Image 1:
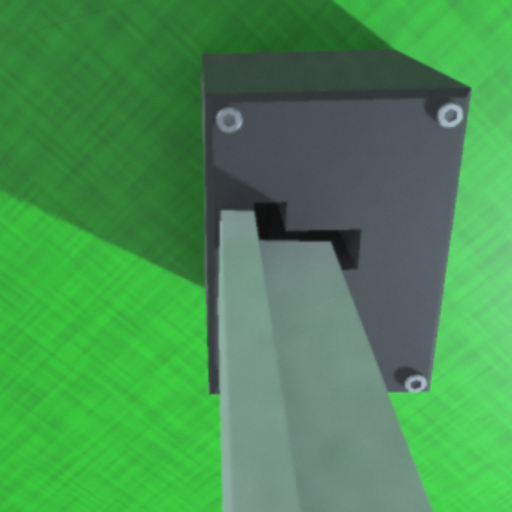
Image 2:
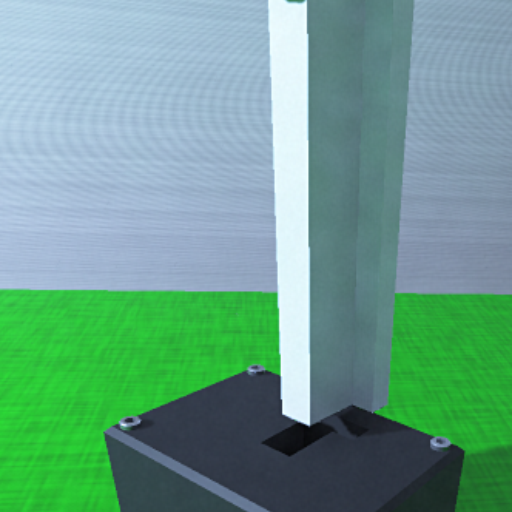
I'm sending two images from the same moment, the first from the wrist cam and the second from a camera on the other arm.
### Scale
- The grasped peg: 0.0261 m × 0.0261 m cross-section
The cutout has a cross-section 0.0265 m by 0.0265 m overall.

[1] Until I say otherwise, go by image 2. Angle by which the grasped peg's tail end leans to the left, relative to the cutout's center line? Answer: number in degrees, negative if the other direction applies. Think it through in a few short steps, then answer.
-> Tip at (326, 408)
50 mm back along its center line: (328, 232)
If it were straight, that would be at (329, 233)
The difference has a component of 1.5 px to the left
At about 3.94 px/mm, that's 1.5 / 3.94 = 0.4 mm
Its tail end leans asin(0.4 / 50) = 0° that way
Final answer: 0
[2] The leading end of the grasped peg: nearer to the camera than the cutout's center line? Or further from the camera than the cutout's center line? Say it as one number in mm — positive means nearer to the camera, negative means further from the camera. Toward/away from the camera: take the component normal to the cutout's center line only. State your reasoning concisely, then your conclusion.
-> Image 2: tip at (326, 408), cutout at (306, 431)
Image 1: tip at (273, 258), cutout at (306, 250)
Let g be the gap along the axis, d the offset away from image 2's camera, and s the offset to the right in image 2
s ≈ 5.8 mm
In image 2 it looks 6.9 mm out along the axis: 0.86 g + 0.5 d - 0.01 s = 6.9
In image 1 it looks -8.0 mm across the axis (right is positive): -0.94 d - 0.33 s = -8.0
Solving: g = 4.3 mm, d = 6.5 mm
Final answer: -6.5
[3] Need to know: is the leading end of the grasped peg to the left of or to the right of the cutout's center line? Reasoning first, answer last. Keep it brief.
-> Tip at (326, 408), cutout at (306, 431)
Gap along the axis ≈ 4.3 mm
Pushed straight in, it lands at (326, 421)
Its miss has a component of 19.7 px to the right
Scale that way ≈ 3.37 px/mm
Offset = 19.7 / 3.37 = 5.8 mm
Final answer: Right
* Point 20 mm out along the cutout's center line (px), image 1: (322, 293)
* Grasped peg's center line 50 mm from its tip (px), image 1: (302, 408)
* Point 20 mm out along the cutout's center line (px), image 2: (306, 368)
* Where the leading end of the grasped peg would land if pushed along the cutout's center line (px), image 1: (271, 250)
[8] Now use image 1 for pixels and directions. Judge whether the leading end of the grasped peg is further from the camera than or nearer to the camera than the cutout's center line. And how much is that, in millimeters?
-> Nearer, 2.9 mm
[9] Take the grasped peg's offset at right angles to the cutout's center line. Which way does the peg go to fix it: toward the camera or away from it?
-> Away from the camera, 2.9 mm.
